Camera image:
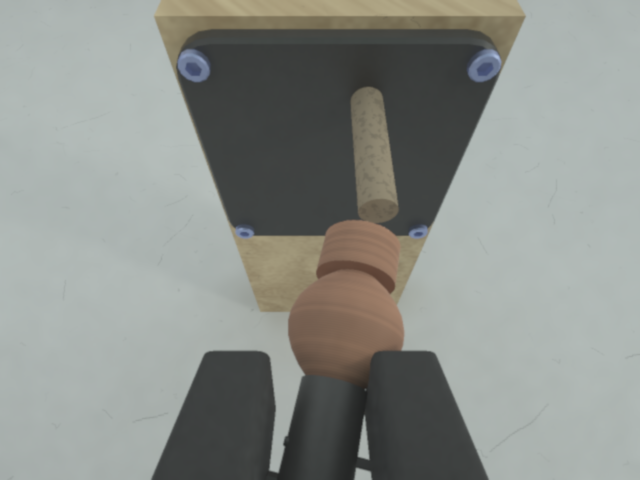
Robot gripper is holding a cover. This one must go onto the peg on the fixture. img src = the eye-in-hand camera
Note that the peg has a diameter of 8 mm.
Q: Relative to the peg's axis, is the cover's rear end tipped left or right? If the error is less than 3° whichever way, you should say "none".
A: left
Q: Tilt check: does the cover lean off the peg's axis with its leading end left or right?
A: right
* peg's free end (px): (378, 211)
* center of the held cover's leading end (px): (362, 241)
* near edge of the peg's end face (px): (377, 198)
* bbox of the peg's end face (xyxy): [358, 198, 398, 222]
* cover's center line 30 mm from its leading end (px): (329, 408)
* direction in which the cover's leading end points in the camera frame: [0.22, -0.83, 0.52]
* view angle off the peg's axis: 54°
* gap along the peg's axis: 7.2 mm
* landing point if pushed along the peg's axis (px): (360, 211)
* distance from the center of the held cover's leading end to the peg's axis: 3.6 mm
